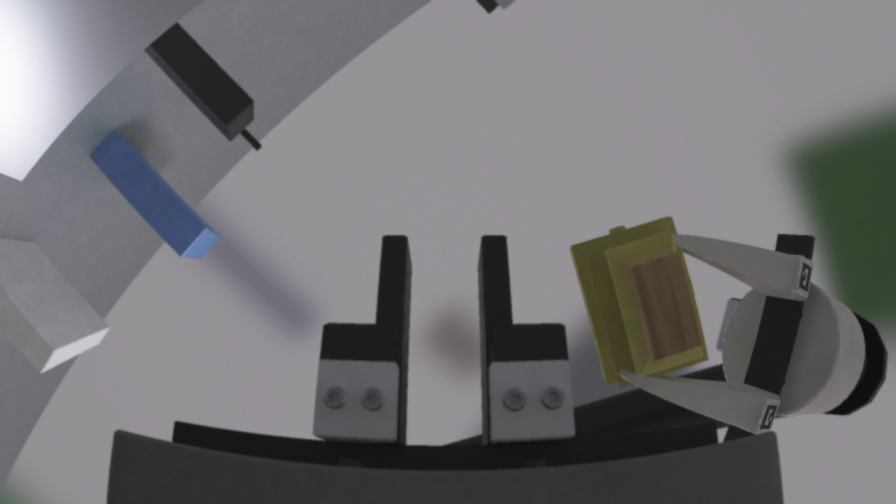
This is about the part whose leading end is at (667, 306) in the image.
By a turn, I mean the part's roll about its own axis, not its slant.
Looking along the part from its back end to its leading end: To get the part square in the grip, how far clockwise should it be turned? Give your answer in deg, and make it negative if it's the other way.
-31
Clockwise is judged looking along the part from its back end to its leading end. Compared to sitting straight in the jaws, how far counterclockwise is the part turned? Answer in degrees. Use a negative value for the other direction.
-31
